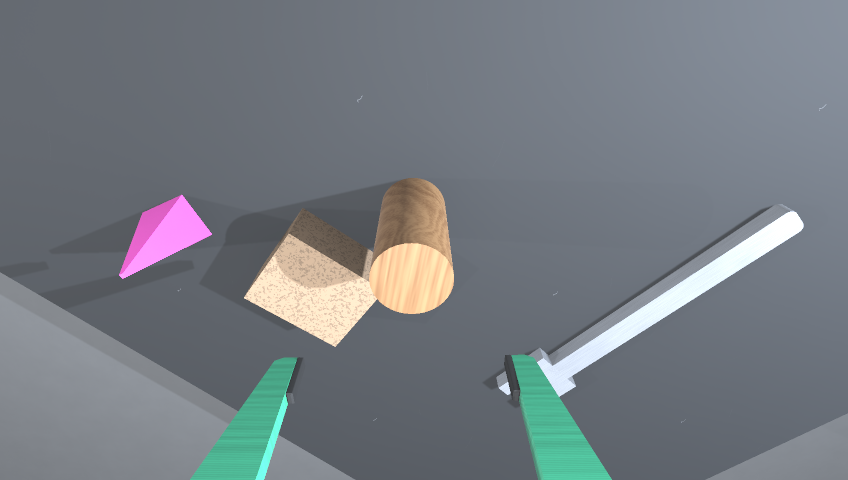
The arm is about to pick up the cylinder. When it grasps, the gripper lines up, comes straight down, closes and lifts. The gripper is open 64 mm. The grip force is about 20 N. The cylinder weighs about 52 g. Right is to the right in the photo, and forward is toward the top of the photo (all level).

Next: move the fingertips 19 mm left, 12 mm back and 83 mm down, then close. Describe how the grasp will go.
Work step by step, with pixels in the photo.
Open fingertips: (306, 258) and (435, 257)
Their height above the table: 53 mm
Way in: a finger hits the cylinder at (440, 281).
Answer: A finger hits the cylinder on the way in.

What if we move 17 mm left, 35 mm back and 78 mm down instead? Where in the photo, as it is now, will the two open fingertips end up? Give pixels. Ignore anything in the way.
(314, 302) and (438, 301)

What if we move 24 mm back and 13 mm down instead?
(320, 383) and (493, 381)
